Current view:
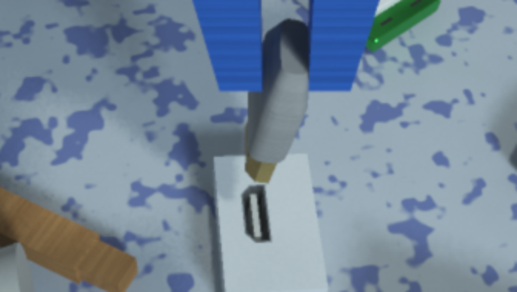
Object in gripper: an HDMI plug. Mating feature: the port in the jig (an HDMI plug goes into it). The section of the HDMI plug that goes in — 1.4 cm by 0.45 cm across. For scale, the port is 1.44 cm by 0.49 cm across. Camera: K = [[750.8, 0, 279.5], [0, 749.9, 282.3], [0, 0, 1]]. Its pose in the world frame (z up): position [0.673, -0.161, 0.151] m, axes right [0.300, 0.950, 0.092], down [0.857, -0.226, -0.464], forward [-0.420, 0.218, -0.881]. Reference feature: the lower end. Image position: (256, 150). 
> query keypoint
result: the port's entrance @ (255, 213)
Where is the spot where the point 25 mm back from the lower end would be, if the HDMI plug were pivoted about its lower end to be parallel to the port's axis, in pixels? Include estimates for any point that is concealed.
(266, 53)
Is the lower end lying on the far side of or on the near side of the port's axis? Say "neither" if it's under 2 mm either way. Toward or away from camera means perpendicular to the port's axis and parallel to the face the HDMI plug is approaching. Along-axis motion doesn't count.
Near side
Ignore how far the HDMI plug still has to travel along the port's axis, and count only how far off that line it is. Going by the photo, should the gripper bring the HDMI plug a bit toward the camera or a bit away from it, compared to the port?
A bit away from the camera, 3.4 mm.
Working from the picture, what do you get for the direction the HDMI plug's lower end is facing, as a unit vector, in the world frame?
[-0.12, -0.10, -0.99]
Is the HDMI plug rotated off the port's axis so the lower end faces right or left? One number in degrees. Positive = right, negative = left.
-8.0
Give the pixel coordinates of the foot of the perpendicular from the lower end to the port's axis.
(264, 137)
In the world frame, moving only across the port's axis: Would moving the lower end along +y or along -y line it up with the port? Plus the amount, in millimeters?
+y, 2.4 mm
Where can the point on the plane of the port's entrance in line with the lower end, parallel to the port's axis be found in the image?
(248, 225)
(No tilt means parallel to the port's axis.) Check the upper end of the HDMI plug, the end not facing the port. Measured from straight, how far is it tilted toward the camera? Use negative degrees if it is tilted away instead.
4.2°
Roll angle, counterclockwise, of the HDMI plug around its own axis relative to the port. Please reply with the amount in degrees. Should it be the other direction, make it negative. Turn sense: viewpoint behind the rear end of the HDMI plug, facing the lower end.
-5.1
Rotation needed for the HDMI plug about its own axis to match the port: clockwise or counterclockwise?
Counterclockwise
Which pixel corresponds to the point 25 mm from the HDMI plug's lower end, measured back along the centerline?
(287, 65)
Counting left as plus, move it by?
-1.2 mm
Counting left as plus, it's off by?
1.2 mm
